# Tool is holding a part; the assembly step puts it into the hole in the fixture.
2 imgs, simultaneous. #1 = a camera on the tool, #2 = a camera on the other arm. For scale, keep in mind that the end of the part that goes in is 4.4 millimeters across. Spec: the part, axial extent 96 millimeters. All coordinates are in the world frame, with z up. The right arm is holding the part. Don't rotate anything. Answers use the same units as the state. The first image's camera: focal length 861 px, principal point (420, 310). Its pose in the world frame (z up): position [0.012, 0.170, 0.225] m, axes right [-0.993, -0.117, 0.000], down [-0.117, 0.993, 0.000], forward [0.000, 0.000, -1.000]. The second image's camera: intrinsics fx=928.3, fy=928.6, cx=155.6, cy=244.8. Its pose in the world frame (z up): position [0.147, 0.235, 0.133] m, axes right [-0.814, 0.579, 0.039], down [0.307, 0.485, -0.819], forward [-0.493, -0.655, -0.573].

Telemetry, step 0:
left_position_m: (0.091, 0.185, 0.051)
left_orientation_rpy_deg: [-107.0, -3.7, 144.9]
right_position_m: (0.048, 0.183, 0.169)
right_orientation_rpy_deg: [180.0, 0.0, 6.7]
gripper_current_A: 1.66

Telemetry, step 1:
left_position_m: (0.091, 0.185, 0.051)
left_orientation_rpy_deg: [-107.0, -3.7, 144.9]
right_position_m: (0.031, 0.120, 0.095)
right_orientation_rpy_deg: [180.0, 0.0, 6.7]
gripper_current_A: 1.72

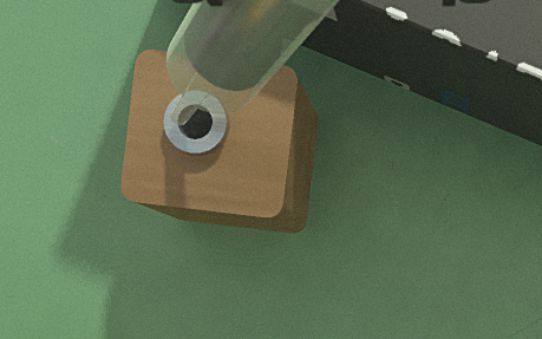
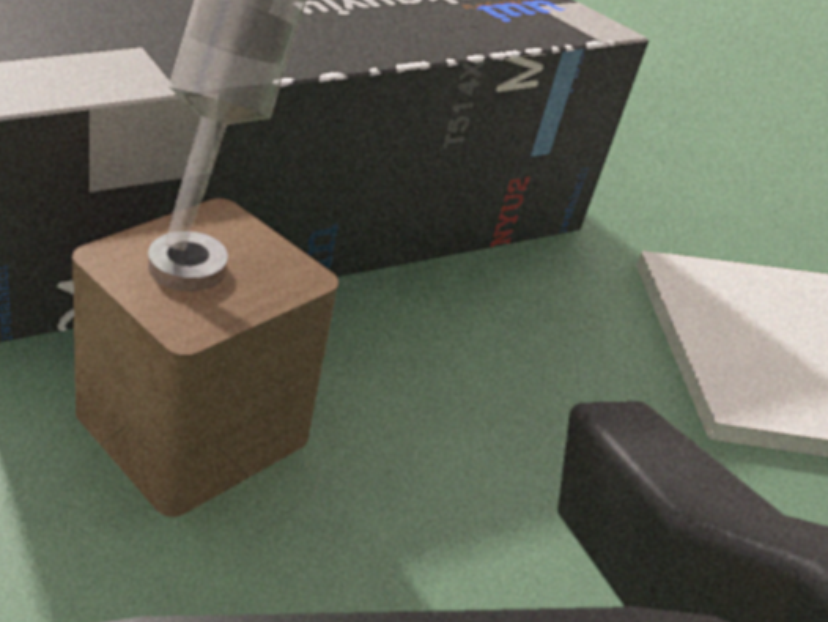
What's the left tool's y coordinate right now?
0.185 m
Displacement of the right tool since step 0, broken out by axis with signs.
(-0.017, -0.063, -0.074)
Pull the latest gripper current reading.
1.72 A
